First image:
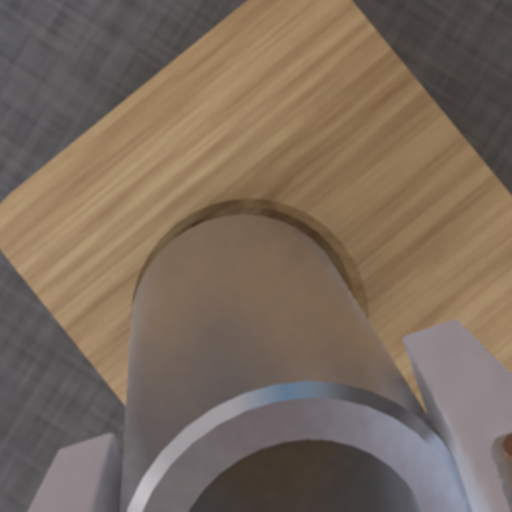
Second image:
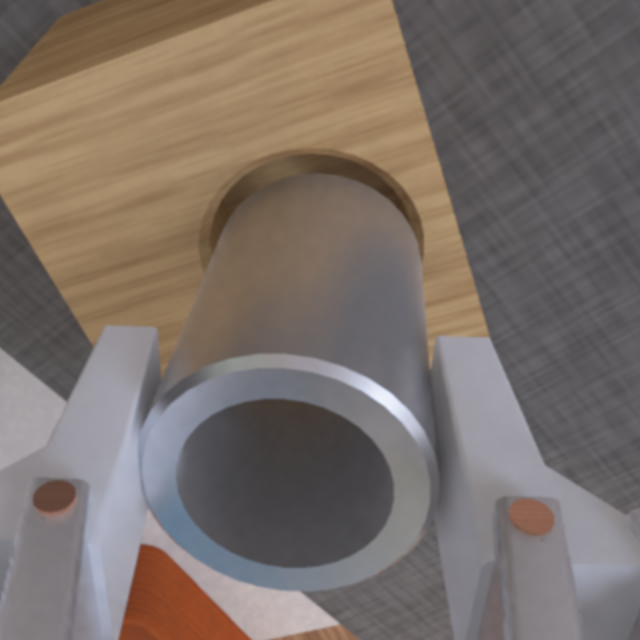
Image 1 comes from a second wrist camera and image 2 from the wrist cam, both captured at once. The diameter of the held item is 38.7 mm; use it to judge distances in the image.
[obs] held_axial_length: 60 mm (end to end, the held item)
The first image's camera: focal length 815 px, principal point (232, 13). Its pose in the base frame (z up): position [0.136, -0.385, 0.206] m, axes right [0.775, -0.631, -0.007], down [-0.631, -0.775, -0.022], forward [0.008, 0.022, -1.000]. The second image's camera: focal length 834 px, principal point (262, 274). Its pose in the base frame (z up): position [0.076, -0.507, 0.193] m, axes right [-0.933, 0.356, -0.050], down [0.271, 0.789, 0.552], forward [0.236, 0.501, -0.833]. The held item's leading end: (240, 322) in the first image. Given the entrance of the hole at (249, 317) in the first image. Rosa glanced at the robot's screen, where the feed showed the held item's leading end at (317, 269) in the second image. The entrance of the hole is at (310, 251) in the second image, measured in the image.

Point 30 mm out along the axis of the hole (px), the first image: (252, 389)
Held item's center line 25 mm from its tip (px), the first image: (259, 394)
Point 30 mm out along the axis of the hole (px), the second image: (310, 348)
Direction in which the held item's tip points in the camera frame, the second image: [0.13, -0.46, 0.88]
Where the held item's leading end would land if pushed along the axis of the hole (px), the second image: (317, 256)
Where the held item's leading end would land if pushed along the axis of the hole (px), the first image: (240, 313)

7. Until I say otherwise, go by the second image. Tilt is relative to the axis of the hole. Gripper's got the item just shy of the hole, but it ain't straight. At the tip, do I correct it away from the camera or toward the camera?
Toward

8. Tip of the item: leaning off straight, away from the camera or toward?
Away

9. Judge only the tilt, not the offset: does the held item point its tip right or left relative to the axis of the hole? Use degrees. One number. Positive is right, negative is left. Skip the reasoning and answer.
4.3

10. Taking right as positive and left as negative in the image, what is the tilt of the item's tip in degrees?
4.3°

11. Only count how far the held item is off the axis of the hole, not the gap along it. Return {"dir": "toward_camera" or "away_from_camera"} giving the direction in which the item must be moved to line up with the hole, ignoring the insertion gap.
{"dir": "toward_camera"}

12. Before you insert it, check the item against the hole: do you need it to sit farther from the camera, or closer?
Closer

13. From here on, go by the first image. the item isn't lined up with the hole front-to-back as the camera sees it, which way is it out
forward, toward the camera

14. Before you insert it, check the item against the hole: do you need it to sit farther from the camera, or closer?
Farther
